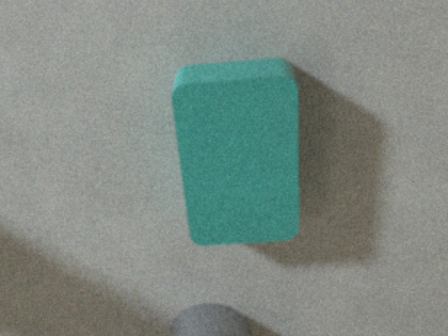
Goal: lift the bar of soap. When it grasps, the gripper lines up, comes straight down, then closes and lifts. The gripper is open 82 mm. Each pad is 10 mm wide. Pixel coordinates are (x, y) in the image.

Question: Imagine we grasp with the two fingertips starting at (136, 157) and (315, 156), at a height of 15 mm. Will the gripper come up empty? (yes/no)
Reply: no
